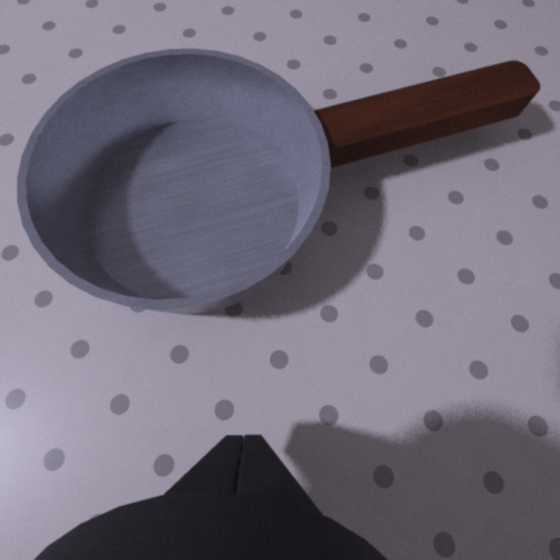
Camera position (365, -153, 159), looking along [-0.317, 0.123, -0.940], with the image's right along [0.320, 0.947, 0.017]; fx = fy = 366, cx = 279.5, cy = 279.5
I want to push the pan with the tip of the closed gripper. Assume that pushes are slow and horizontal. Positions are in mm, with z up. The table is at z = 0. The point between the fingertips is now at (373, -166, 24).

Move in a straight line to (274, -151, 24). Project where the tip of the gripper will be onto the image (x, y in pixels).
(211, 195)

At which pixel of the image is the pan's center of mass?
(209, 186)

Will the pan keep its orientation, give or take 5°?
Yes.

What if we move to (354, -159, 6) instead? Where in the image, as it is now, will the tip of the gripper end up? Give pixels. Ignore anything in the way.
(250, 389)

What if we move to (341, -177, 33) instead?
(183, 364)
